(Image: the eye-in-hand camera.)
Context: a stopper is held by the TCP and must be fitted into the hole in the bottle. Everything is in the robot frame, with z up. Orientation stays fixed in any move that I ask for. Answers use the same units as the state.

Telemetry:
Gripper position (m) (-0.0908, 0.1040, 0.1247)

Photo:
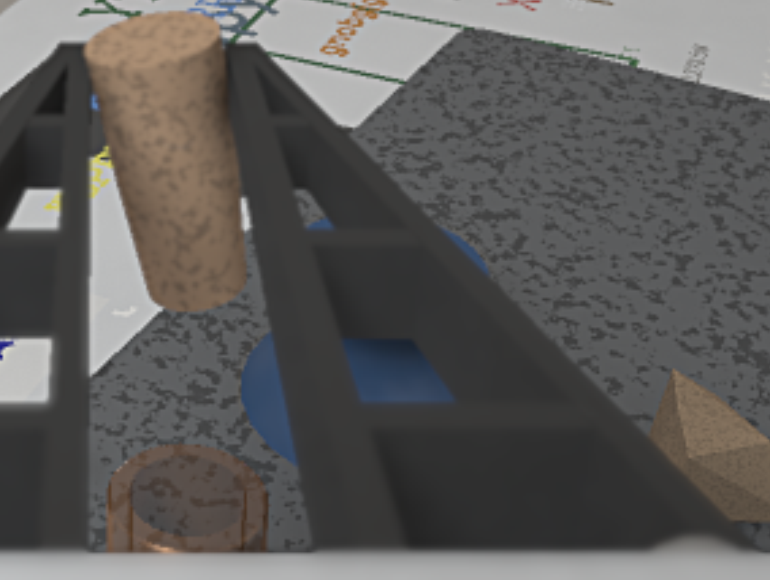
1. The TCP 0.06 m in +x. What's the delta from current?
(0.0600, 0.0000, 0.0000)
